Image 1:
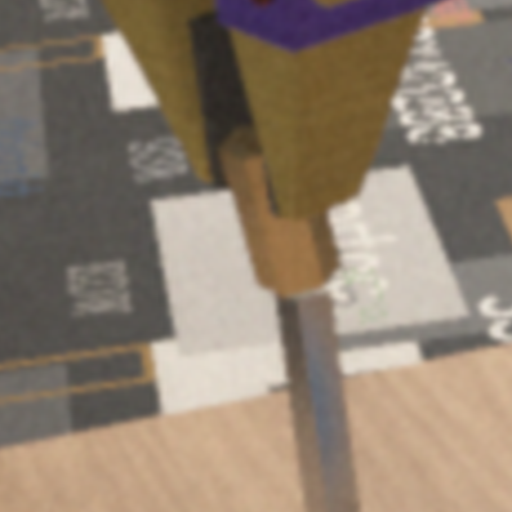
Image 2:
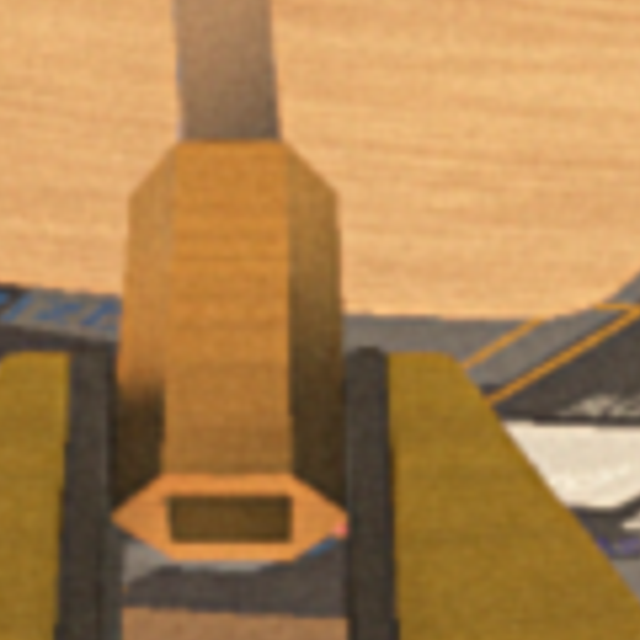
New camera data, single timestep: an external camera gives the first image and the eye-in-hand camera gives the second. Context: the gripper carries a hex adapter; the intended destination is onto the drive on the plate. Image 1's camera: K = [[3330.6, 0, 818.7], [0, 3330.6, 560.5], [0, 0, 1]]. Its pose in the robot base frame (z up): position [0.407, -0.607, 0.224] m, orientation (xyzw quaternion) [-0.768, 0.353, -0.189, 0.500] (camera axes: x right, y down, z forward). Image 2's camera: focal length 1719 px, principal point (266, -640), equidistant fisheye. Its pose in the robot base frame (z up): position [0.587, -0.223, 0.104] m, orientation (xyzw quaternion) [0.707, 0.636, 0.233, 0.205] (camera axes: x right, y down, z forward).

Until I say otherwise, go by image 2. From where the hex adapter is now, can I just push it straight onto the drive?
No. Tilt the hex adapter's rear end 4° to the right and 10° away from the viewer, pivoting on its leading end. Then slide it straight on.
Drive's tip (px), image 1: (302, 289)
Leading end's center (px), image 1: (300, 276)
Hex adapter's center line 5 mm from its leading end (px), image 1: (292, 246)
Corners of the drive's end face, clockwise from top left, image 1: (272, 291), (307, 279), (332, 288), (297, 300)
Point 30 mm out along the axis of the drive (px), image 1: (275, 94)
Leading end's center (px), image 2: (233, 191)
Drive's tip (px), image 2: (232, 161)
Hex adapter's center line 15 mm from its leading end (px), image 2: (231, 396)
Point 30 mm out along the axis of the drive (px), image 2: (265, 622)
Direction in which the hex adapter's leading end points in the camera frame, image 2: [0.00, -0.44, 0.90]
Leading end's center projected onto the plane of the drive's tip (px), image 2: (231, 161)
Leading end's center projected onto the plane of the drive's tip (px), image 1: (302, 290)
